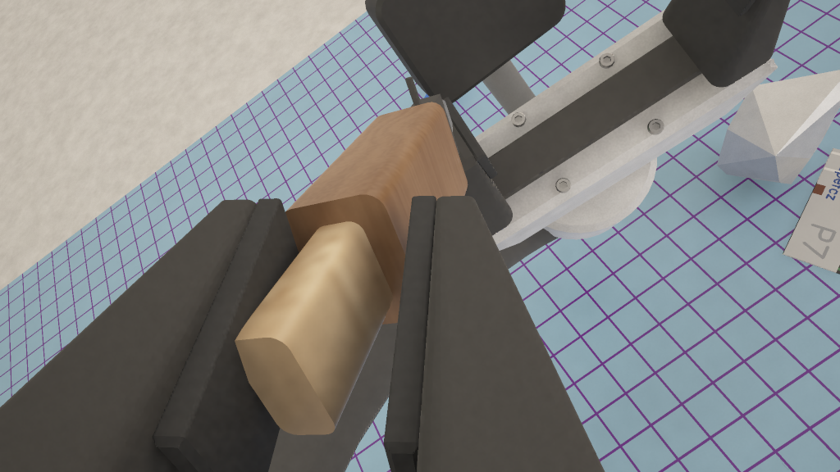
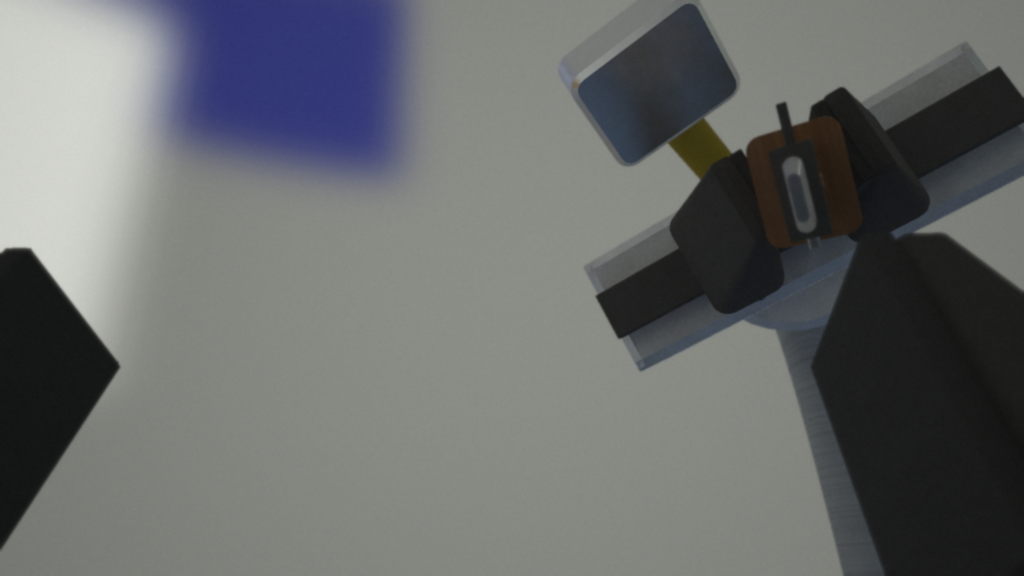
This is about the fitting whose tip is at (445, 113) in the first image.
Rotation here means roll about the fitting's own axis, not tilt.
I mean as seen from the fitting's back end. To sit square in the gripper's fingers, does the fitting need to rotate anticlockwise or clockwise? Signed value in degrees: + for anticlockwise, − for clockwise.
-16
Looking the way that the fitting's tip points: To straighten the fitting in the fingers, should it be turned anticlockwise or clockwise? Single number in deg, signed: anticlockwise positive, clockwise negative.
-16
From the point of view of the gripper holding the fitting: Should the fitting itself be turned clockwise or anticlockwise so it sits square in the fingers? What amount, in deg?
Clockwise, 16°
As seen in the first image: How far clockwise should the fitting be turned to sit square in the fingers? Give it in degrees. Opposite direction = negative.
16
